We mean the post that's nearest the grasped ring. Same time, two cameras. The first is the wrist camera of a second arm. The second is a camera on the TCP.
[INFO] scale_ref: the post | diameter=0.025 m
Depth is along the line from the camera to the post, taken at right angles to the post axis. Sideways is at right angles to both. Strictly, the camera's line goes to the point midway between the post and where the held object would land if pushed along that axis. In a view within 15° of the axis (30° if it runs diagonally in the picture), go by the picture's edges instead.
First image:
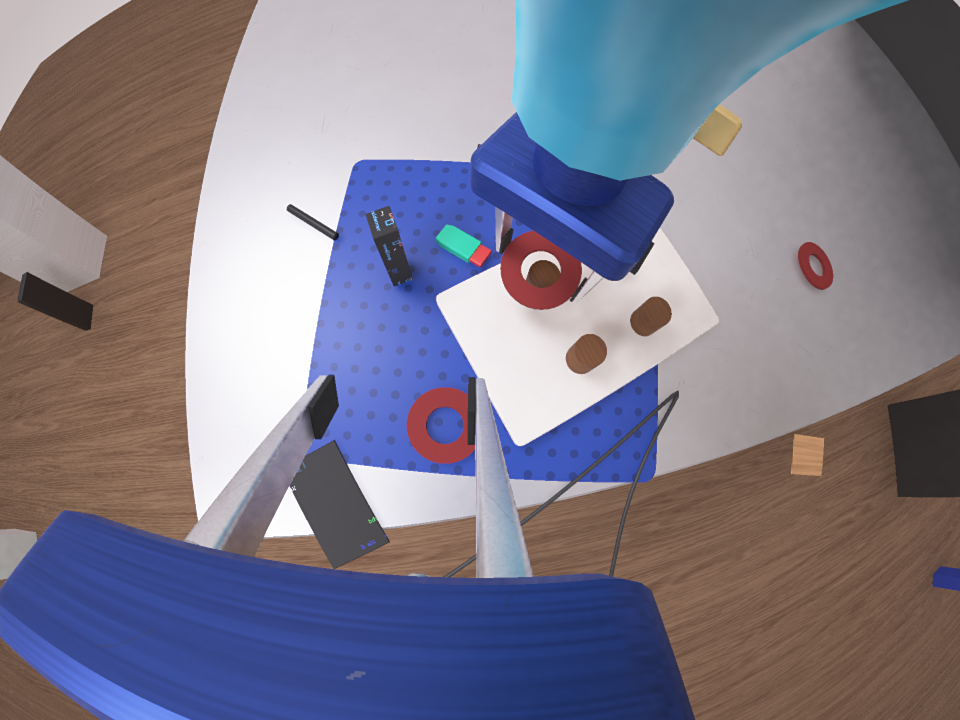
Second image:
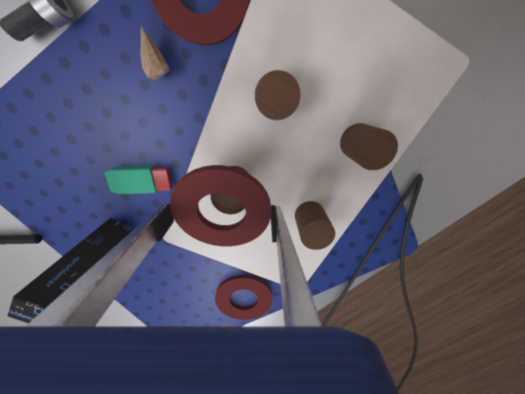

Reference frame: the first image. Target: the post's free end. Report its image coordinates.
[544, 274]
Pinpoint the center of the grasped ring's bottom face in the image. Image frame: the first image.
[541, 270]
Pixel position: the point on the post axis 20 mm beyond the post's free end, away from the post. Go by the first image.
[549, 263]
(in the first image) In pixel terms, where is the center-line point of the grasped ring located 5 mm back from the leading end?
[541, 268]
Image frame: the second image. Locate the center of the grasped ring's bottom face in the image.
[222, 207]
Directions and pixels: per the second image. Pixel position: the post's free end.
[229, 197]
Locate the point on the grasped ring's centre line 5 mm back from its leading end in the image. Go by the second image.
[221, 212]
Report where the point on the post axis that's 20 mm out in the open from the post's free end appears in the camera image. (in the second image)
[225, 212]
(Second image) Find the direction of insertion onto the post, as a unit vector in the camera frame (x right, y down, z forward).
[-0.02, -0.41, 0.91]
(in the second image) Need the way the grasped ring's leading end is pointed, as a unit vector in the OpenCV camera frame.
[0.00, -0.59, 0.81]
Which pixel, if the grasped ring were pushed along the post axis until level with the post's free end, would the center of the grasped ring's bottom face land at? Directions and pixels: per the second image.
[224, 201]
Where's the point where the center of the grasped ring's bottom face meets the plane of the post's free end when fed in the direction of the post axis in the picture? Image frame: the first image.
[539, 274]
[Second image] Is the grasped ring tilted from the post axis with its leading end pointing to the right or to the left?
left
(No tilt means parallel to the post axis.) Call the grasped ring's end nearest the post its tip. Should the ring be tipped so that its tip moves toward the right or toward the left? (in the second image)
Its tip should move toward the right.
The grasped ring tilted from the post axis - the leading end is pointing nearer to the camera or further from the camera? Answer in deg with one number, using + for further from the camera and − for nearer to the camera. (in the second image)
-12
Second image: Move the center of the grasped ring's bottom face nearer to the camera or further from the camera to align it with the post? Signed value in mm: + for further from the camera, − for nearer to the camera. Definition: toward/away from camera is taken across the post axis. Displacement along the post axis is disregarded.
-4
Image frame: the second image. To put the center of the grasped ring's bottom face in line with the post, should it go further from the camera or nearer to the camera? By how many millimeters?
4 mm nearer
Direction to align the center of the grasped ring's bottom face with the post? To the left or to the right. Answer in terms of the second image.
right
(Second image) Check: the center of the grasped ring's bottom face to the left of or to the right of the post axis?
left
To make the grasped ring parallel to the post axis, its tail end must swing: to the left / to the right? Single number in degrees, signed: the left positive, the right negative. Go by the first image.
-3
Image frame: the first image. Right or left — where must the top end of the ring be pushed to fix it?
It must be pushed to the right.
